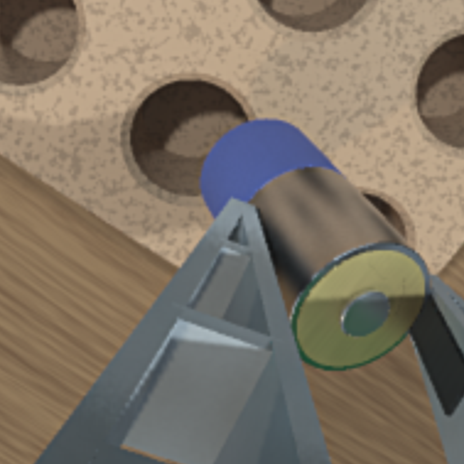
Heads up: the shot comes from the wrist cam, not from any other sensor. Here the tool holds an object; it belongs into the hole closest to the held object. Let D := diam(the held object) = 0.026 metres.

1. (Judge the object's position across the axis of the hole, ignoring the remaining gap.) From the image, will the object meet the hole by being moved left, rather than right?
Yes
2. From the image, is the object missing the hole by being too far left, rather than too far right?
No
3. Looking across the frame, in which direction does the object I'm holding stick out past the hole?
To the right.
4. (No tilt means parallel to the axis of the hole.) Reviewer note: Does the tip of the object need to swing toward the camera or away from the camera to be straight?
The tip needs to swing 10° away from the camera.
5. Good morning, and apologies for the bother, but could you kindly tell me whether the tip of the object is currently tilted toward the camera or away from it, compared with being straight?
Toward
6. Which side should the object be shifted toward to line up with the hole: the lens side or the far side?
the lens side
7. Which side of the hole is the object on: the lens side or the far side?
the far side
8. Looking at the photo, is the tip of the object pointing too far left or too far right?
It's pointing too far left.
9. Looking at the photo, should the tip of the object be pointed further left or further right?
It should be pointed further right.
